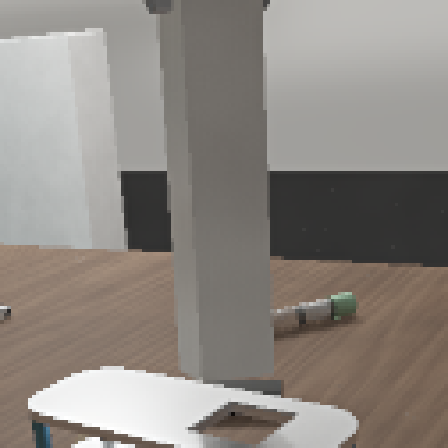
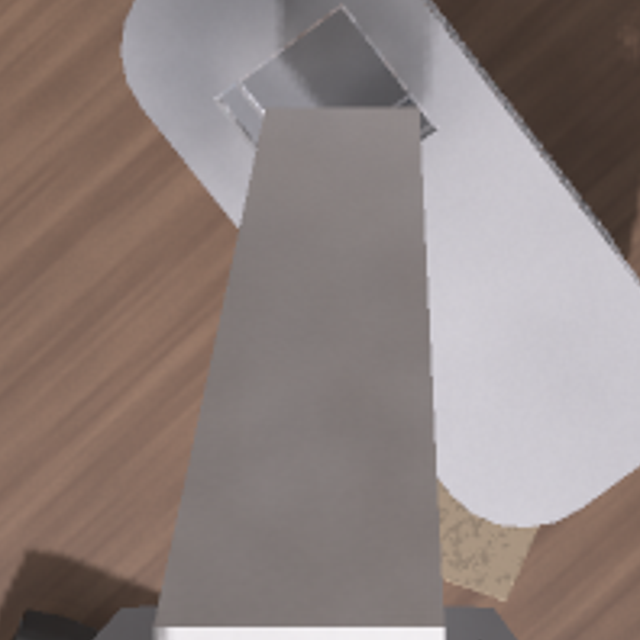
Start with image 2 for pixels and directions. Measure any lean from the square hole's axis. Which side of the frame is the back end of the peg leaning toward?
Left

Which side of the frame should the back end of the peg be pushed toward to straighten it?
Right

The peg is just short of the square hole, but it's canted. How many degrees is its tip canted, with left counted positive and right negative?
-4°

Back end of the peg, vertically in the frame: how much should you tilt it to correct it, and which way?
8°, up

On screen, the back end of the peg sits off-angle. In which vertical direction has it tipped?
Down

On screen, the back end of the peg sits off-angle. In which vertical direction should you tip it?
Up

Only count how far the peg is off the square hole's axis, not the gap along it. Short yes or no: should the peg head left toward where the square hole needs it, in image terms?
Yes

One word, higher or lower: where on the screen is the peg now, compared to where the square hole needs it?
lower

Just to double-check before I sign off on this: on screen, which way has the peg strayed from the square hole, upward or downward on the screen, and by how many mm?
Downward, 5.5 mm
